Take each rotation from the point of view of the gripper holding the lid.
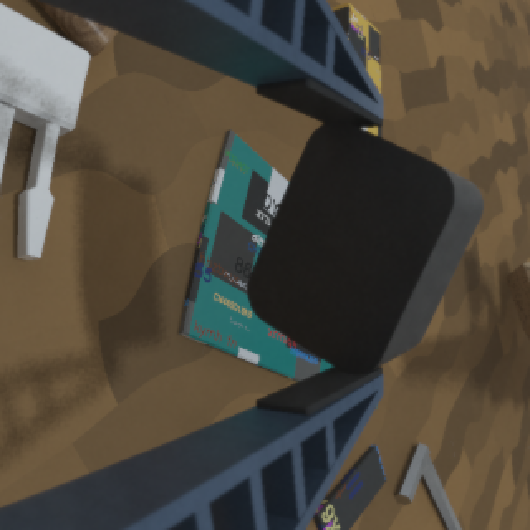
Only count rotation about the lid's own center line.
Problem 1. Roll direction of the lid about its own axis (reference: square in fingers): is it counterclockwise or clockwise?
clockwise
